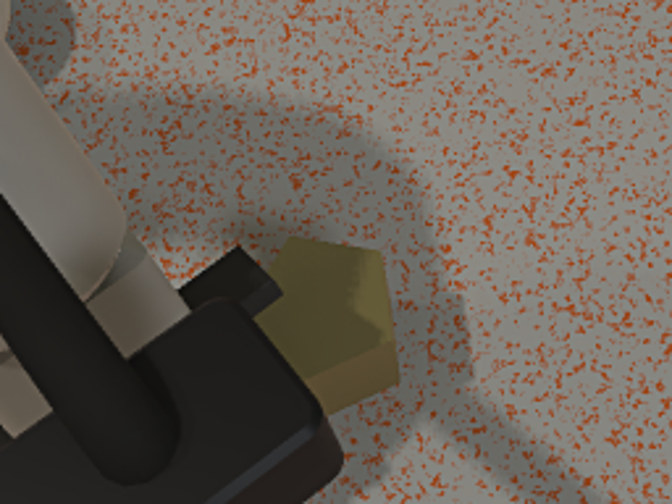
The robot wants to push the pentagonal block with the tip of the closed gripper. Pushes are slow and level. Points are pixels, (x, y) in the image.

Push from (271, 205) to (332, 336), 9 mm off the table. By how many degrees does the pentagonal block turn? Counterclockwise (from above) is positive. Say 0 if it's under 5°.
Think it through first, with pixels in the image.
In the image, it goes mostly down.
The center of mass is at (329, 327). Projected to the push's height, it's at (333, 339).
The push's line passes through the center of mass.
Pushing down, through the center of mass, slides it with almost no turn.
Answer: 0
